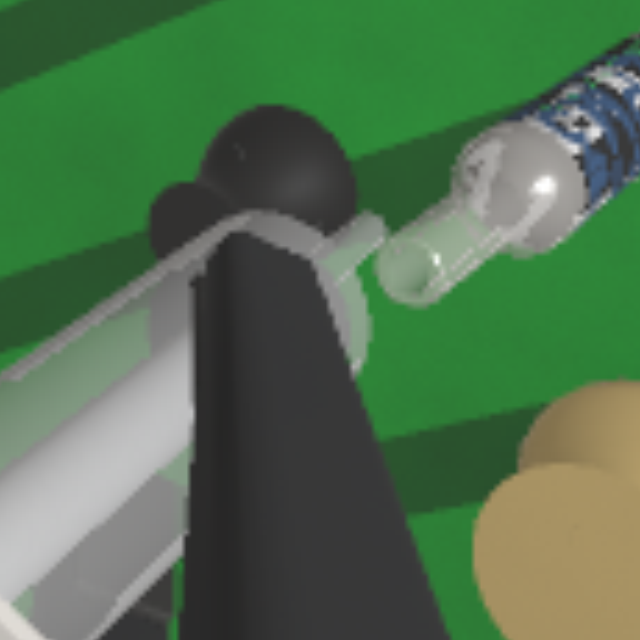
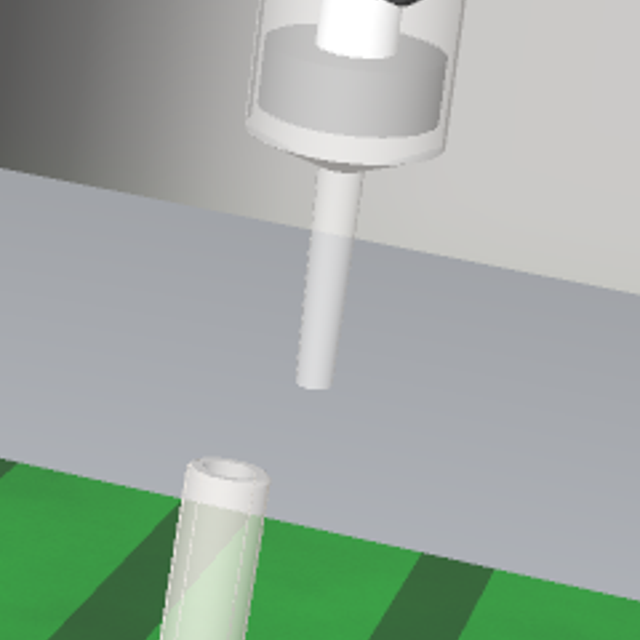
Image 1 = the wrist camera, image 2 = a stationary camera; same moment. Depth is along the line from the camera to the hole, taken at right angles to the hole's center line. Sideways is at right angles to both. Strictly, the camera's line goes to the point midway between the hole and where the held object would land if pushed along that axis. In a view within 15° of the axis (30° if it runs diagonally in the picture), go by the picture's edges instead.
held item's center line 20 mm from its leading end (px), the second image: (339,179)
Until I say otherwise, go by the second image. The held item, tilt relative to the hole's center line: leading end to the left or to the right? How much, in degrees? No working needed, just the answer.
2° right
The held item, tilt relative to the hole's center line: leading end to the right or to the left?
right
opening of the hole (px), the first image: (407,272)
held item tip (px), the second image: (313,382)
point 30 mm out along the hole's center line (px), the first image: (265,379)
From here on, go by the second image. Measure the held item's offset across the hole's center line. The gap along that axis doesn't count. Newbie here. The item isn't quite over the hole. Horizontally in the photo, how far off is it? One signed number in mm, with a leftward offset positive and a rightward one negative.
-6.6 mm
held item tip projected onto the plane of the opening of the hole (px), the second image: (294,500)
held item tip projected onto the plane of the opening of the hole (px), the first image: (420,194)
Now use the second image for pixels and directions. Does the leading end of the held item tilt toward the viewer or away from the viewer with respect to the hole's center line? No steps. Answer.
away
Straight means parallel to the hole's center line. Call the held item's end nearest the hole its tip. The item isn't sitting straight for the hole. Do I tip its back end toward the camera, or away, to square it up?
Away
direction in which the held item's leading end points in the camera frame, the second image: [-0.09, 0.95, 0.31]
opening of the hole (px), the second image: (229,469)
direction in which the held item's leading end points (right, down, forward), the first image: [0.44, -0.17, 0.88]
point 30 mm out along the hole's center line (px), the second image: (277,167)
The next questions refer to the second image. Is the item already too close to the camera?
Yes
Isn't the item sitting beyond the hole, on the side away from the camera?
No
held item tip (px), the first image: (370,228)
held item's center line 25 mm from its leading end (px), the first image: (269,313)
